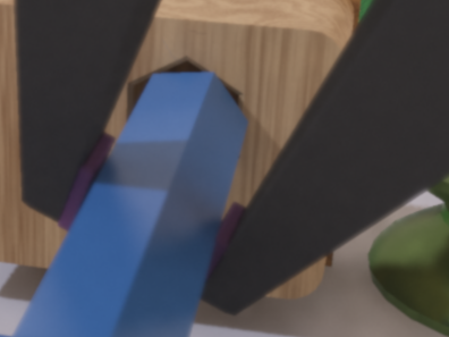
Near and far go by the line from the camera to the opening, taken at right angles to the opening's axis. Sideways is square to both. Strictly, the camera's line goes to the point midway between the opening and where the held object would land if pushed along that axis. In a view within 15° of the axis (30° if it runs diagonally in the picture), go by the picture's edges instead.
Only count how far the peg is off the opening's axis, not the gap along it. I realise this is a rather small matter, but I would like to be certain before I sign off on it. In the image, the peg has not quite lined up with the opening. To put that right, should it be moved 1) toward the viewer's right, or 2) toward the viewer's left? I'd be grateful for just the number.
2
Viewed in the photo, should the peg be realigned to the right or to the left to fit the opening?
Left
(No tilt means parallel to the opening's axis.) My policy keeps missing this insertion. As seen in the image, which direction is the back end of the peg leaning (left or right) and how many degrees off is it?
Right, 2 degrees
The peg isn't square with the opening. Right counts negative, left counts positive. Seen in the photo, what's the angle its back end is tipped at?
-2°
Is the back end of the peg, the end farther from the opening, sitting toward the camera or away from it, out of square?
Away from it
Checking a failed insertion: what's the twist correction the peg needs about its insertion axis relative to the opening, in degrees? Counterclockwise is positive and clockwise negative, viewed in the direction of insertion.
23°
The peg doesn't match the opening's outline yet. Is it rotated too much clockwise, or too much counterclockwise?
It's rotated too much clockwise.
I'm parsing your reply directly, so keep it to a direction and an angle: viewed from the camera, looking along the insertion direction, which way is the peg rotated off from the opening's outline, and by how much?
clockwise 23°
